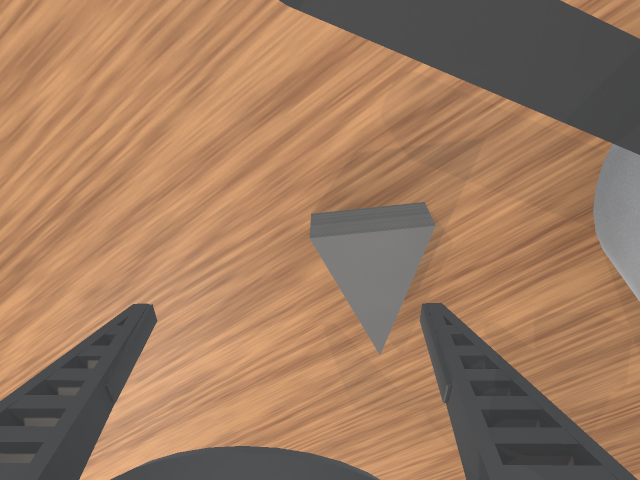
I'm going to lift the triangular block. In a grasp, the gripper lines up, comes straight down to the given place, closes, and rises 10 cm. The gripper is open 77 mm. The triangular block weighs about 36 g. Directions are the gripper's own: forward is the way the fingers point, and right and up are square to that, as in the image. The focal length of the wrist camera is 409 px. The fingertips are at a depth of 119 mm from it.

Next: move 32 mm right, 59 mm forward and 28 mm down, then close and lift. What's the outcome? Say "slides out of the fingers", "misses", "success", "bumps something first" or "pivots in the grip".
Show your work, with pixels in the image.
Open fingertips: (286, 271) and (458, 270)
Their height above the table: 17 mm
Way in: clear.
The fingers overlap it by 4 mm from their tips.
Width at the pads: 37 mm
Once gripped, the pads press on it about 20° from head-on.
Weight: about 36 g
Center of mass: (372, 264), 1 mm horizontally from the middle of where it's gripped
The pads can hold that.
Answer: success
